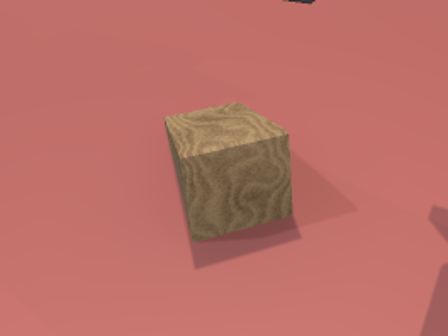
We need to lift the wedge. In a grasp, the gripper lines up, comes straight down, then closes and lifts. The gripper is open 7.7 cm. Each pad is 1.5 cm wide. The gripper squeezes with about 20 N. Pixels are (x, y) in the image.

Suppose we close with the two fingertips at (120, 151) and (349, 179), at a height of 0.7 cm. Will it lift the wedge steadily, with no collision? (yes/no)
yes
